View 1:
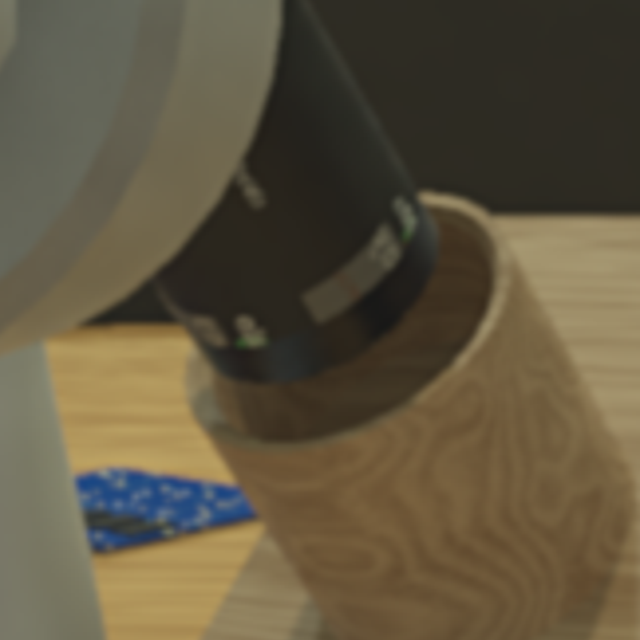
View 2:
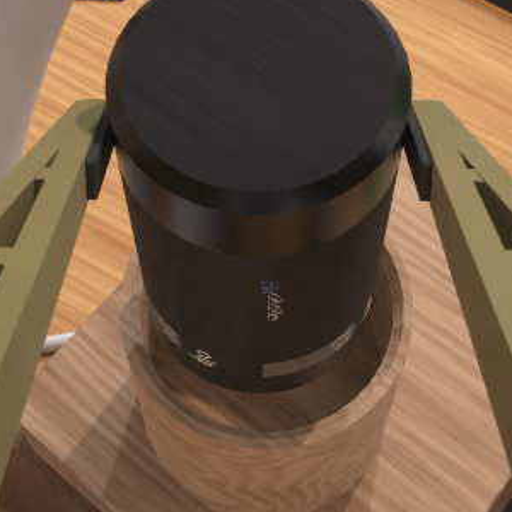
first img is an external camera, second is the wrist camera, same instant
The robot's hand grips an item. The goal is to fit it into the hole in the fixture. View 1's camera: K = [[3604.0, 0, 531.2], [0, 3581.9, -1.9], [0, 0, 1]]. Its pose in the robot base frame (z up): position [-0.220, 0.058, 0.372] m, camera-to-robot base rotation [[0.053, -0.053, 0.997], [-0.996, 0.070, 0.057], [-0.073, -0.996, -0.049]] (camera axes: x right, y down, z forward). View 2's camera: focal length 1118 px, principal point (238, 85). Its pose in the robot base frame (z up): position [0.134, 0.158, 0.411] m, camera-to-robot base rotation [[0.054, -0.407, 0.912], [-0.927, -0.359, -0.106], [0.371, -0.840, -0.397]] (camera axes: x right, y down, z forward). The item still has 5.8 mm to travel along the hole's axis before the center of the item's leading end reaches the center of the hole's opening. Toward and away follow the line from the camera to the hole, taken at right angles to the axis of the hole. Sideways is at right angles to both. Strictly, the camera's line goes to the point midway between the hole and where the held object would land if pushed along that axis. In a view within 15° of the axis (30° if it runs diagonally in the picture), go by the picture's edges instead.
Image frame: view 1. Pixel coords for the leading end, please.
(322, 295)

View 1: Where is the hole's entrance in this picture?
(346, 319)

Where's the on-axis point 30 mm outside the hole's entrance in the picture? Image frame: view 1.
(257, 173)

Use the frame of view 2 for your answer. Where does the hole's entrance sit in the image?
(265, 301)

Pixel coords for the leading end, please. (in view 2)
(259, 287)

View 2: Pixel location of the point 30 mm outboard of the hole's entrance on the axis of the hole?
(267, 223)

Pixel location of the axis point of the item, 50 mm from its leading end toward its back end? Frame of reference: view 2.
(258, 136)

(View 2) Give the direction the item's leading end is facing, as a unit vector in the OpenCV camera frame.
[0.02, 0.56, 0.82]

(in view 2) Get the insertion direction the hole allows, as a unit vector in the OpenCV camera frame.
[0.01, 0.57, 0.82]

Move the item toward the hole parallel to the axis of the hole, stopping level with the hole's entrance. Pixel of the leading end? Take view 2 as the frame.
(259, 301)

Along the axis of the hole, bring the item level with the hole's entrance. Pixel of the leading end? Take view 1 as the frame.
(339, 323)
